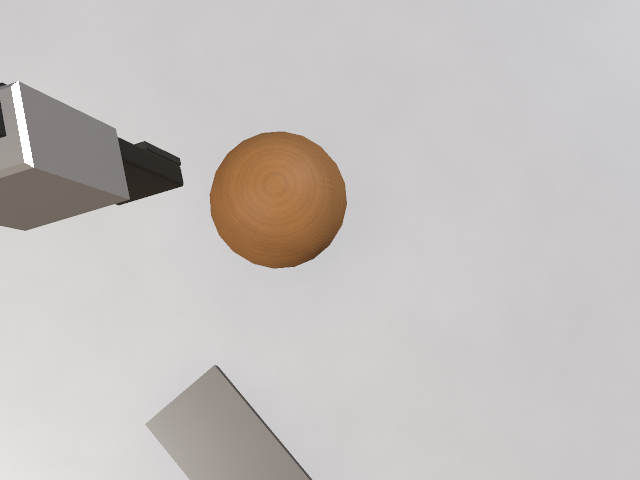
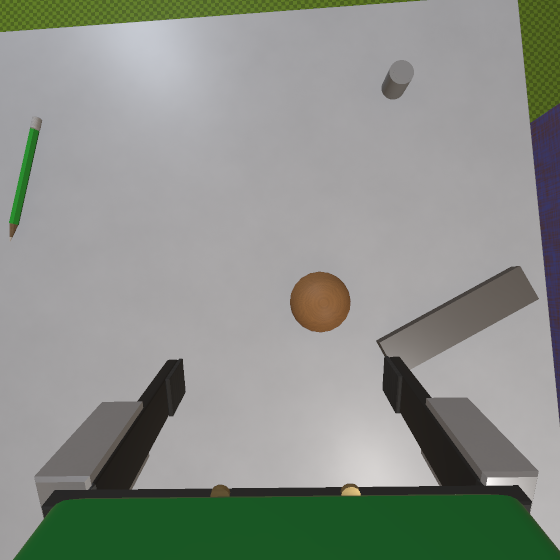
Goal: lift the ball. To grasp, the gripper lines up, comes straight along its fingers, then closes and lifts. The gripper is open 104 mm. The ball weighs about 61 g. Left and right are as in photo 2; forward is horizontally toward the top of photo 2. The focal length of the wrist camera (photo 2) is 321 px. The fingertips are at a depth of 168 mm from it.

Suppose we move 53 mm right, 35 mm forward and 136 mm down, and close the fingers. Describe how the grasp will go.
It's held firmly, and lifts cleanly.

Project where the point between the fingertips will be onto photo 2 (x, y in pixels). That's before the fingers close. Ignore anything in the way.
(338, 300)

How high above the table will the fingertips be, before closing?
33 mm
